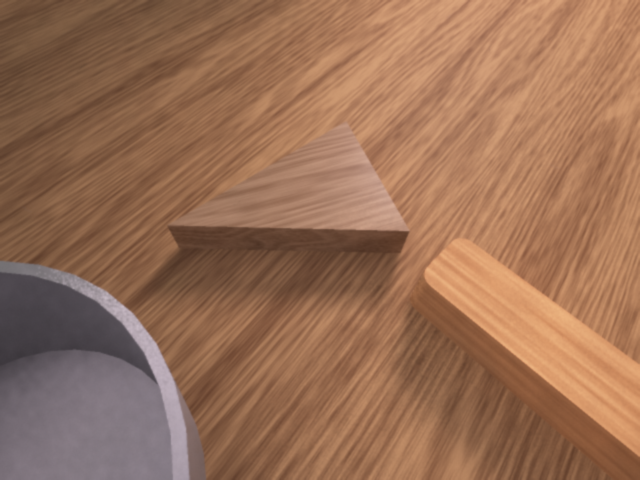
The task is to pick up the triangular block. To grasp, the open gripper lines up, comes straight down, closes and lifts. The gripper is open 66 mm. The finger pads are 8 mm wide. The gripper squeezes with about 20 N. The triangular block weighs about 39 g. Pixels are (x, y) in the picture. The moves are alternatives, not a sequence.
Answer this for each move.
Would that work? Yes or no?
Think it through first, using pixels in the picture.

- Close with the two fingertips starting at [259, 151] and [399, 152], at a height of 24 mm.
Way in: clear.
Between the pads: nothing. They close 5 mm short of it.
Answer: No

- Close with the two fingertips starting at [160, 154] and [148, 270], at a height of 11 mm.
Way in: clear.
Between the pads: nothing. They close 4 mm to the side of it.
Answer: No

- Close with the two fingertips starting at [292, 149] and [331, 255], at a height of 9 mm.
Way in: clear.
The fingers overlap it by 9 mm from their tips.
Width at the pads: 50 mm
Once gripped, the pads press on it about 20° from head-on.
Weight: about 39 g
Center of mass: [310, 200], 1 mm horizontally from the middle of where it's gripped
The pads can hold that.
Answer: Yes
